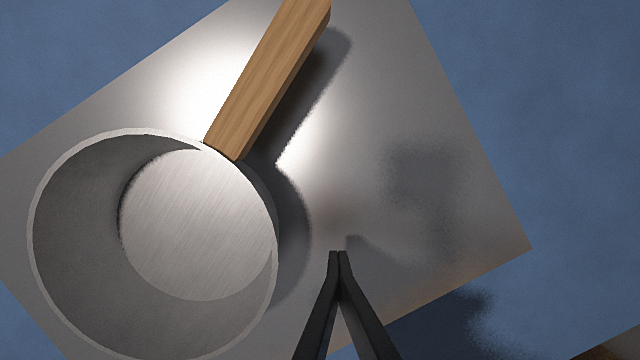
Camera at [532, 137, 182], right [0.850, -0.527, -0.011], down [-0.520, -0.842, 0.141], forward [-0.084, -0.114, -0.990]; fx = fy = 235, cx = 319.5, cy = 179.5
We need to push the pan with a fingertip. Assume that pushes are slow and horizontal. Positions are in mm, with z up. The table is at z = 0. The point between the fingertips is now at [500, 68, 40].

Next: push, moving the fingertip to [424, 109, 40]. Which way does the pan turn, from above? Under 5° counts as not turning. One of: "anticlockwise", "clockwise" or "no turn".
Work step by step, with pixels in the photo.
The push goes from [337, 265] to [203, 272].
In the photo, it goes mostly left.
The center of mass is at [189, 228]. Projected to the push's height, it's at [169, 240].
The push's line passes below the center of mass.
Pushing left, below the center of mass, turns it clockwise.
Answer: clockwise
